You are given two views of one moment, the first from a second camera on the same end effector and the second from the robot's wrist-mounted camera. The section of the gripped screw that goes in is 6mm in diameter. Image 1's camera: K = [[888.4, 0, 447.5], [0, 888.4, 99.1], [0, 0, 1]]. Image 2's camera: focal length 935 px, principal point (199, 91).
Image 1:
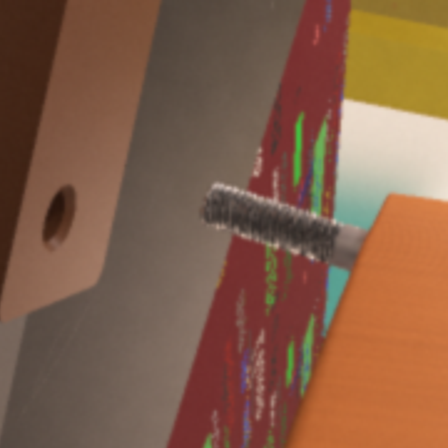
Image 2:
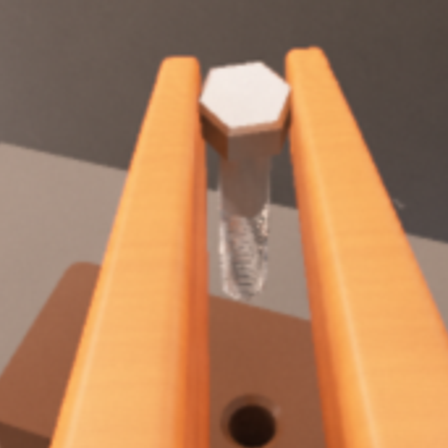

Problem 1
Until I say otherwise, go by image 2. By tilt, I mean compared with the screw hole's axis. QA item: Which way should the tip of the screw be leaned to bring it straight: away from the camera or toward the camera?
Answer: The tip should be leaned 9° toward the camera.

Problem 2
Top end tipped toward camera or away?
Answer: toward

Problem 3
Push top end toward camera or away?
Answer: away

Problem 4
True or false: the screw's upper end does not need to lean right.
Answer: true

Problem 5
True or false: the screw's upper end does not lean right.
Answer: false

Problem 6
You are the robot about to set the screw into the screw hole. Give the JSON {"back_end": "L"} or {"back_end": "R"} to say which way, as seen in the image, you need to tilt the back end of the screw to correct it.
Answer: {"back_end": "L"}

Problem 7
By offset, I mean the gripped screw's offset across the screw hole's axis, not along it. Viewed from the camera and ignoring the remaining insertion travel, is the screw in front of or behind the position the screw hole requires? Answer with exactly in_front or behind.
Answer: behind

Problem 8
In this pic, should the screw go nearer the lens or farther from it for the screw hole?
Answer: Nearer

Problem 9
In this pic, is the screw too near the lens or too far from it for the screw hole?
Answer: Too far
